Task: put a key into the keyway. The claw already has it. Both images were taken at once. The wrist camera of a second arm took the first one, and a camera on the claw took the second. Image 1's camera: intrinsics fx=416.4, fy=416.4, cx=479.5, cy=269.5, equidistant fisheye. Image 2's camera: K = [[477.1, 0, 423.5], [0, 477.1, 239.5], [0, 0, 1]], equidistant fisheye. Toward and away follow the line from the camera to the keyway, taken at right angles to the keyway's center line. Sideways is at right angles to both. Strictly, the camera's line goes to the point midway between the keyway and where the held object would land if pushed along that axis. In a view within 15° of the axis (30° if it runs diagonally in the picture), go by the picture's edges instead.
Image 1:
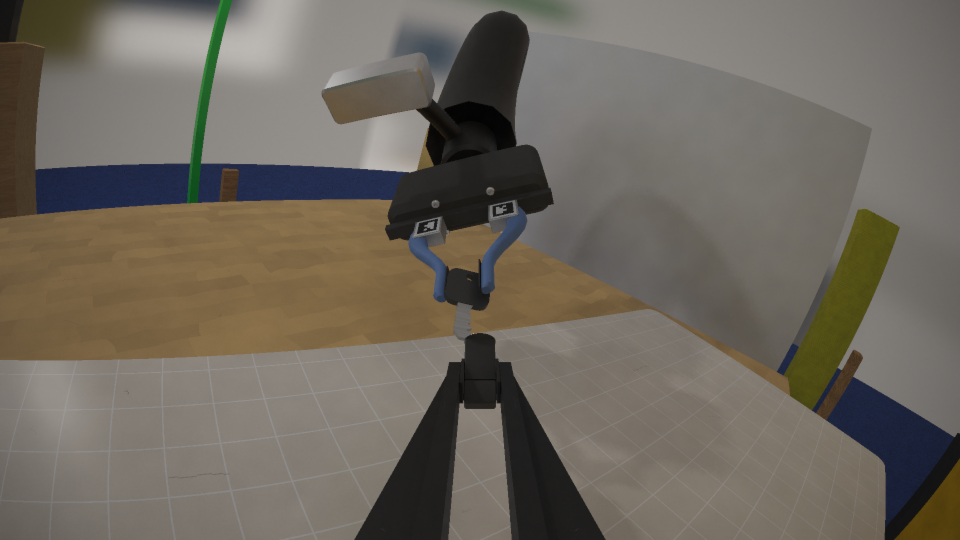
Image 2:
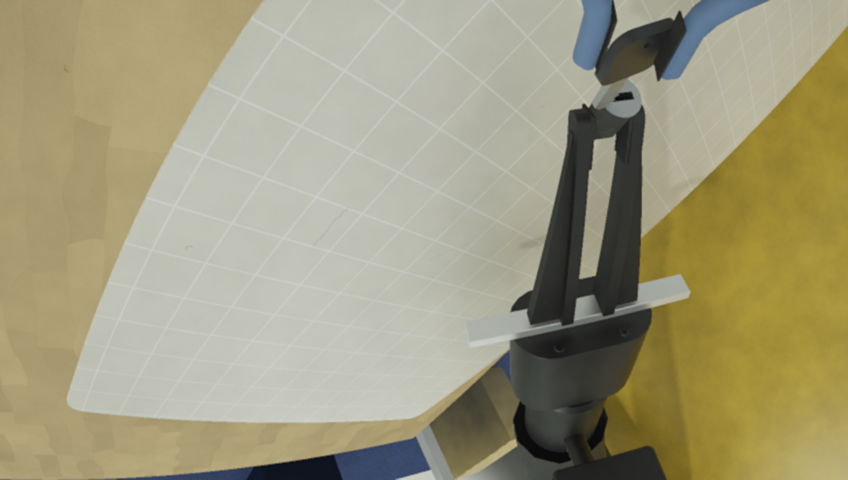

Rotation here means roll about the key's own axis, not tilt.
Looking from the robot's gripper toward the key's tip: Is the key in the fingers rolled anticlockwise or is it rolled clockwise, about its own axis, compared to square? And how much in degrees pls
anticlockwise, 30 deg

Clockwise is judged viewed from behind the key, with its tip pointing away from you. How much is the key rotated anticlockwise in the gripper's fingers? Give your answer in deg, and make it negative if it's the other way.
30
